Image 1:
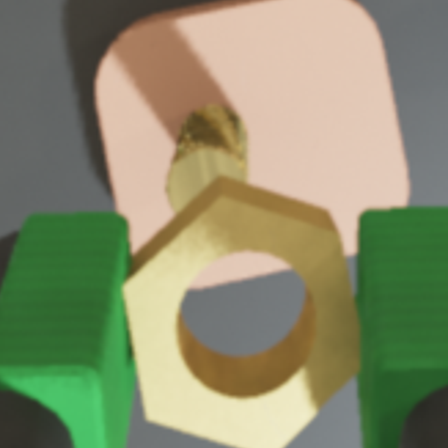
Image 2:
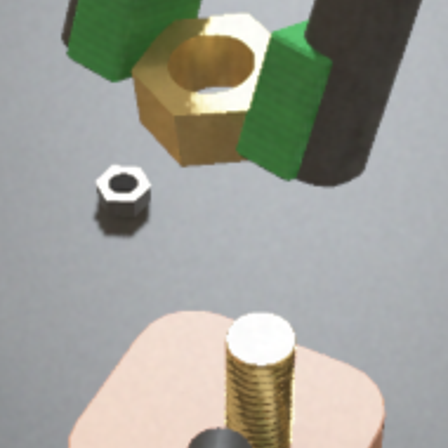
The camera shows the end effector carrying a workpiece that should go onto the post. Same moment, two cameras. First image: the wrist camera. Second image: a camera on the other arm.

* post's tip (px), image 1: (207, 188)
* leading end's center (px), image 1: (241, 289)
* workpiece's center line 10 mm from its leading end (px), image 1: (246, 324)
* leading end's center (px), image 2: (218, 116)
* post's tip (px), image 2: (260, 338)
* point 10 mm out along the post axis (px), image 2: (261, 297)
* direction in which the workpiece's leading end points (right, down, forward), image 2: [0.03, 0.64, 0.77]
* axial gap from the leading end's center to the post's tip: 49.1 mm
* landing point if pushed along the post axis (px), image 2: (218, 339)
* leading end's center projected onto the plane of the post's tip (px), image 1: (244, 155)
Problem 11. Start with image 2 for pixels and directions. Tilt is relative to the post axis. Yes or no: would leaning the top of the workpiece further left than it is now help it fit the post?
no
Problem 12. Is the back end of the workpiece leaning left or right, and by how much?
Left, 5°
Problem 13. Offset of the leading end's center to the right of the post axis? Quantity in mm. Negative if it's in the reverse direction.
-6.9
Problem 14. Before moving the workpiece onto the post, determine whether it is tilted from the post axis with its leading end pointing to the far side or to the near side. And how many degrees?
far side, 2 degrees
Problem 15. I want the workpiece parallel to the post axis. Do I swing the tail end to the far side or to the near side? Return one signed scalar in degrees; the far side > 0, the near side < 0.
2
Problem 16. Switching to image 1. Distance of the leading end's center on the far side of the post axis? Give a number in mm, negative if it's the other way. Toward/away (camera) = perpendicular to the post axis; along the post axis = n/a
-4.9
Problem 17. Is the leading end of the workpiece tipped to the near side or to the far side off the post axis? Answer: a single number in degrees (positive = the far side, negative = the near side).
5
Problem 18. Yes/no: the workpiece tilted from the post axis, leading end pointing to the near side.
no
